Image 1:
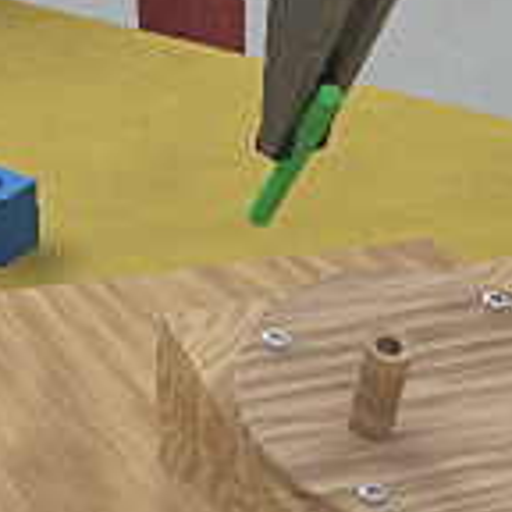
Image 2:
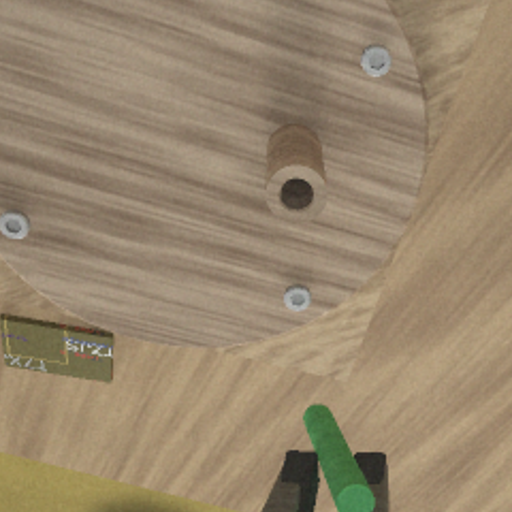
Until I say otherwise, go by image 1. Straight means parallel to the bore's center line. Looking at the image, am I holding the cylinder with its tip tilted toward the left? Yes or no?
Yes

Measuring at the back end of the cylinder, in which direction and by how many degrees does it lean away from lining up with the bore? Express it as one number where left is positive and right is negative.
-12°

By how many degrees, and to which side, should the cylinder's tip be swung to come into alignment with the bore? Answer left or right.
12 degrees, right

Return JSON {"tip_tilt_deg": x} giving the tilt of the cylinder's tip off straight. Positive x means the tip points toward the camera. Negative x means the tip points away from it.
{"tip_tilt_deg": -16}

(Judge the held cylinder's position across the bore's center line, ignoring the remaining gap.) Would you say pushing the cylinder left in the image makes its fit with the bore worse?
Yes

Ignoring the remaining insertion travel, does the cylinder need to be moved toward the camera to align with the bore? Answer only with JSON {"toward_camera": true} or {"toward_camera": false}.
{"toward_camera": true}
